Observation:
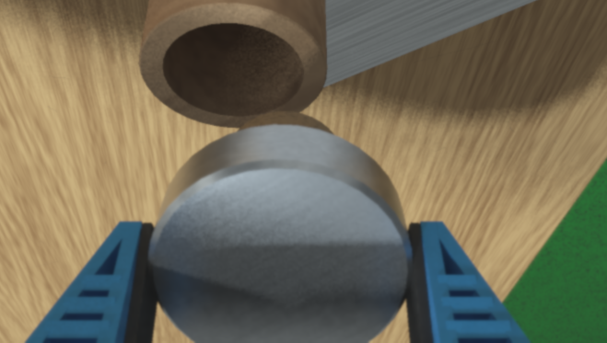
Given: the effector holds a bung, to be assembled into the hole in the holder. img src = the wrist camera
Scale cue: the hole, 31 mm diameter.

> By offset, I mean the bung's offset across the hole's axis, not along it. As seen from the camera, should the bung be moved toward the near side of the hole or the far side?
near
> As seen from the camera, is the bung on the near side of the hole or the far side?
far
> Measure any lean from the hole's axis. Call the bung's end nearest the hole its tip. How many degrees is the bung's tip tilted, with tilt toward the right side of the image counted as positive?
1.7°
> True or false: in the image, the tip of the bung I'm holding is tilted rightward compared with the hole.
True
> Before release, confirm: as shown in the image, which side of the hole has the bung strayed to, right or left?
Right
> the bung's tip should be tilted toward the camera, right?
yes
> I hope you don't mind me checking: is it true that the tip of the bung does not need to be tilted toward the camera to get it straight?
No
